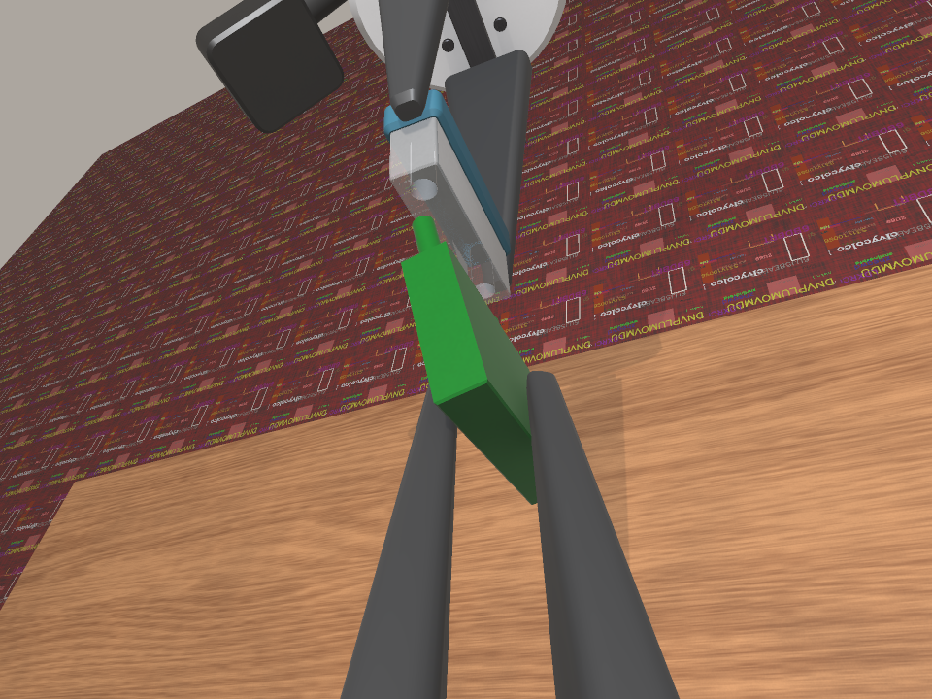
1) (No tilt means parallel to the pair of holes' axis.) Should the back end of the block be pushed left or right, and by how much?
Left, 10°
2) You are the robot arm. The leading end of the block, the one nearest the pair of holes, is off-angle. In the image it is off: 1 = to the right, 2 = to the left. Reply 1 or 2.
2
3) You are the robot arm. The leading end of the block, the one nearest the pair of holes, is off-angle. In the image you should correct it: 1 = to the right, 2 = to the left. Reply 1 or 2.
1
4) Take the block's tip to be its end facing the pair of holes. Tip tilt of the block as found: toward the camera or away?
As found, the tip is tilted 4° away from the camera.
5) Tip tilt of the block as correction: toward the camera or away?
As correction, the tip should be tilted 4° toward the camera.
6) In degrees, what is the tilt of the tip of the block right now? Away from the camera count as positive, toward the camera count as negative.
+4°
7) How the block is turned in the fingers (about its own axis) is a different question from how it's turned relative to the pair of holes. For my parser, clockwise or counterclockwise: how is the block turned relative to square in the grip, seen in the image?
counterclockwise
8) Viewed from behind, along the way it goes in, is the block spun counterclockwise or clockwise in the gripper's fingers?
counterclockwise
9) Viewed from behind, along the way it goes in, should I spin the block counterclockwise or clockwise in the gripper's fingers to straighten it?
clockwise
